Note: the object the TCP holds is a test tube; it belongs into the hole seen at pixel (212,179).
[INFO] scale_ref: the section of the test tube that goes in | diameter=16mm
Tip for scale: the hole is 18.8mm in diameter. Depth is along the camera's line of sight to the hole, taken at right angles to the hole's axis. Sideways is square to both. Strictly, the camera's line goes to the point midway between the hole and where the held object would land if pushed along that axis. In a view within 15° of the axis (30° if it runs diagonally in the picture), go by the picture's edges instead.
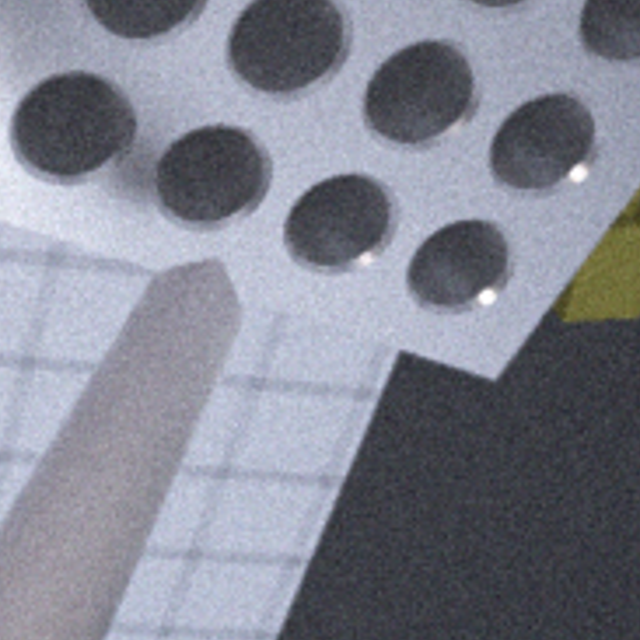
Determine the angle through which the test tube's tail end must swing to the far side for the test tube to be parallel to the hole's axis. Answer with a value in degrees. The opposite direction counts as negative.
18

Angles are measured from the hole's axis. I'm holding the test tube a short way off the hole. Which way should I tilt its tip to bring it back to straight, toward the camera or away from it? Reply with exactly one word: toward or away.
toward

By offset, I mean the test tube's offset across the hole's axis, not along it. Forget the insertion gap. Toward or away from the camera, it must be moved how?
Toward the camera

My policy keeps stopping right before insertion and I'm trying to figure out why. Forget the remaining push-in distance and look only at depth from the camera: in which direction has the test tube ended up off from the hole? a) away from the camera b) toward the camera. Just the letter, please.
a

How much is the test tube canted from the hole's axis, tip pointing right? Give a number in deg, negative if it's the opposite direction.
25

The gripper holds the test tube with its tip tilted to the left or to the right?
The tip is tilted to the right.

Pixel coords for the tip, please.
[215, 267]

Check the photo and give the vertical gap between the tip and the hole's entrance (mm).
11

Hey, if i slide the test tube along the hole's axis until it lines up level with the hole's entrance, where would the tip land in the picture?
[197, 232]
